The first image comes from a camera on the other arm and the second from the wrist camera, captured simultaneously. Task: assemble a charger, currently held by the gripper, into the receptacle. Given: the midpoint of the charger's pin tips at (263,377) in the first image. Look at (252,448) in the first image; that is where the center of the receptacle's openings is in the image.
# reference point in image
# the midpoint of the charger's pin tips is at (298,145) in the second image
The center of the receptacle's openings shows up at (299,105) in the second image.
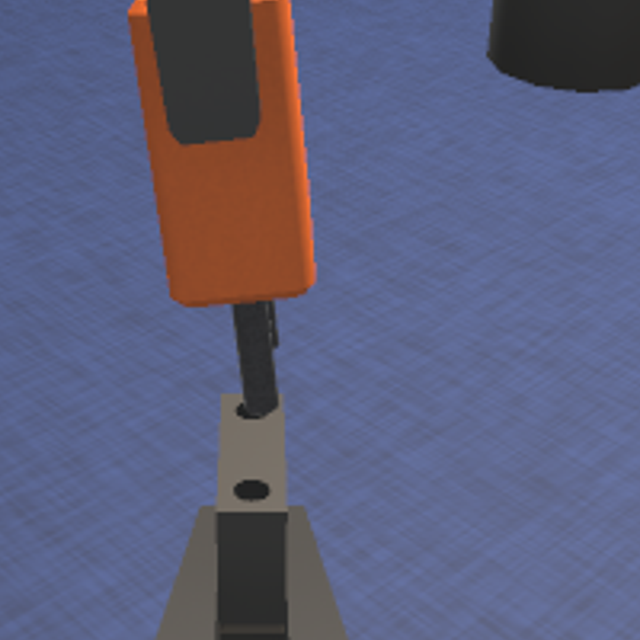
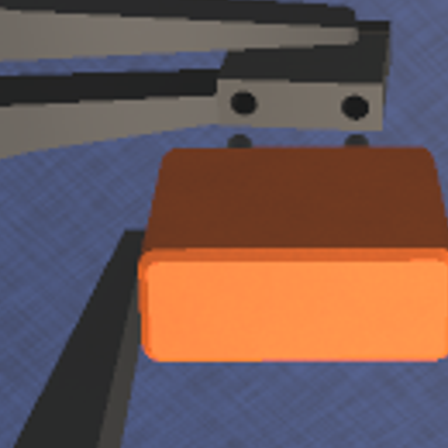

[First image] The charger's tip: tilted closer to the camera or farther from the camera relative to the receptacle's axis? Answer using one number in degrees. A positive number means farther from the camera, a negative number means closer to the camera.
-7
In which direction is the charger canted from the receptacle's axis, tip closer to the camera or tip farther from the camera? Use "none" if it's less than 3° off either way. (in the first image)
Closer
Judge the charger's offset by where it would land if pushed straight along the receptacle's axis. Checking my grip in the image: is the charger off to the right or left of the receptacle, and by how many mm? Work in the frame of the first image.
Right, 1.5 mm
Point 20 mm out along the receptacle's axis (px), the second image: (284,167)
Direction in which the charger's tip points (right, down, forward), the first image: [0.11, 0.90, 0.41]
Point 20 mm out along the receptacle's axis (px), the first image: (251,318)
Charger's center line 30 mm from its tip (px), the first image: (235,154)
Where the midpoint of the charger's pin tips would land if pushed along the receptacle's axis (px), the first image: (263,444)
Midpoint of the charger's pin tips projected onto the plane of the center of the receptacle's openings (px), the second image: (305,113)
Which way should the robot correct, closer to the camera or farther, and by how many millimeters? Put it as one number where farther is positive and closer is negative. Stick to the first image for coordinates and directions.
-1.0 mm
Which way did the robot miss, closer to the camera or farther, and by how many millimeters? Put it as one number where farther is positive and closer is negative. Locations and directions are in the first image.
+1.0 mm
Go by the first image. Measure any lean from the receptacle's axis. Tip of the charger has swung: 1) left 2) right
2
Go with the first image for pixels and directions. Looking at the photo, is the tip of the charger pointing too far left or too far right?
It's pointing too far right.
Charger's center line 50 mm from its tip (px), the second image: (298,303)
